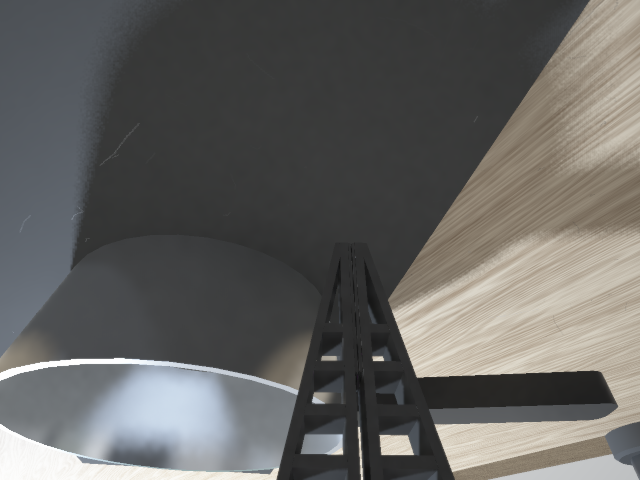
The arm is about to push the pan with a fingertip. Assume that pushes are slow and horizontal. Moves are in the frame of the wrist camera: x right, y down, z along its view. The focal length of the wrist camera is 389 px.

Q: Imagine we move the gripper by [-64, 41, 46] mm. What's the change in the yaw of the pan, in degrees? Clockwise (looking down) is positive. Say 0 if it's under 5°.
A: -15

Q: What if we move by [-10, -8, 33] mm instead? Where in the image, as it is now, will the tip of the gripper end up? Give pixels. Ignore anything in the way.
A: [317, 233]

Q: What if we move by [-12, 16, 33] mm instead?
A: [313, 292]
